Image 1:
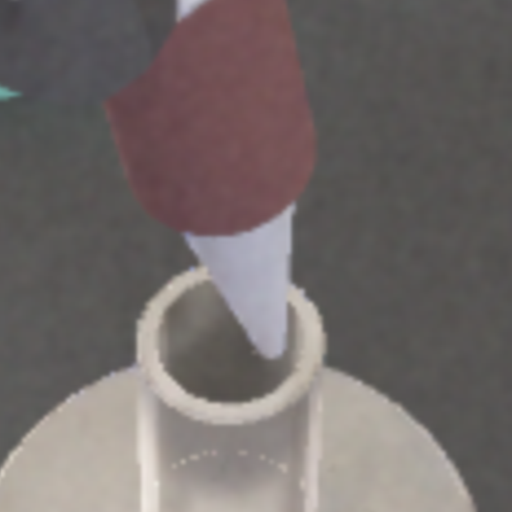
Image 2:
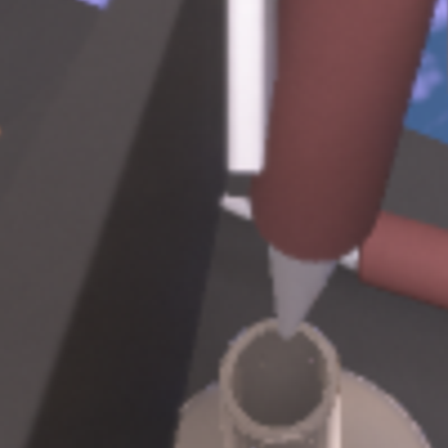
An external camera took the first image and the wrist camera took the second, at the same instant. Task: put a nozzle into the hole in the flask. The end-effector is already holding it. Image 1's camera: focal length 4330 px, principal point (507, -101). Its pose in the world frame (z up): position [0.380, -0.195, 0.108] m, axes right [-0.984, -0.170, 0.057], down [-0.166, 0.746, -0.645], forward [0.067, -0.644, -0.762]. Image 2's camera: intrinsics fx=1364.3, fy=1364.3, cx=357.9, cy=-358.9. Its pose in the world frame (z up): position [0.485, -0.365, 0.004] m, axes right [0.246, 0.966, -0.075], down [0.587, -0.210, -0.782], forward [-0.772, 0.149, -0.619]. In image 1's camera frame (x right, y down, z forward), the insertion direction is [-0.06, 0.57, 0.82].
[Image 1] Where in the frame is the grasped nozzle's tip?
(271, 345)

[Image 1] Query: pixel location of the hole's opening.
(230, 339)

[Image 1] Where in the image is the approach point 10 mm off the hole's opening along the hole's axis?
(231, 269)

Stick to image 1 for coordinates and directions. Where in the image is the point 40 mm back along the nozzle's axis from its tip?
(200, 77)

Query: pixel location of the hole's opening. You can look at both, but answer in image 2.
(279, 376)

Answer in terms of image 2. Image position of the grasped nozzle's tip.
(287, 329)

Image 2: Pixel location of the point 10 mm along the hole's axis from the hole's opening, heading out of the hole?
(277, 329)

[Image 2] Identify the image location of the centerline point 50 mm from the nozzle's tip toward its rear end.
(338, 83)

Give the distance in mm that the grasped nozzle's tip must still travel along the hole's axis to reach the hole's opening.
3.1 mm

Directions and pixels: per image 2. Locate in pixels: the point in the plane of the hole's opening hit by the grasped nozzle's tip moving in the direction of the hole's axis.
(288, 343)

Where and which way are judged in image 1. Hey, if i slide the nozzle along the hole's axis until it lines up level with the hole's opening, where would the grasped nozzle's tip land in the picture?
(271, 366)

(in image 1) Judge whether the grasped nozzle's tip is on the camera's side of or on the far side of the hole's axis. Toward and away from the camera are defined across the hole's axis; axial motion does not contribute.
camera's side

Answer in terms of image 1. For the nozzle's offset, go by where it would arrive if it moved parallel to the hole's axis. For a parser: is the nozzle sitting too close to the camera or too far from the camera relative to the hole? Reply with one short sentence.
It is too close to the camera.

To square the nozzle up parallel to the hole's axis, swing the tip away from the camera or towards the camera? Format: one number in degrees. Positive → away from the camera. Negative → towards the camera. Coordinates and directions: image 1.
-4

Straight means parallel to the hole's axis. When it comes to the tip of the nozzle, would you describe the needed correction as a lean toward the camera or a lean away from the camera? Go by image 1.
Toward

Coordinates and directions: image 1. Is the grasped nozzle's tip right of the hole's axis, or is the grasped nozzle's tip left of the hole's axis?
right

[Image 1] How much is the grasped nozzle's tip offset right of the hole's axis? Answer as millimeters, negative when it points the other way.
2.9

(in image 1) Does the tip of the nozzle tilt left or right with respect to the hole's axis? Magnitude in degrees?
right, 7°
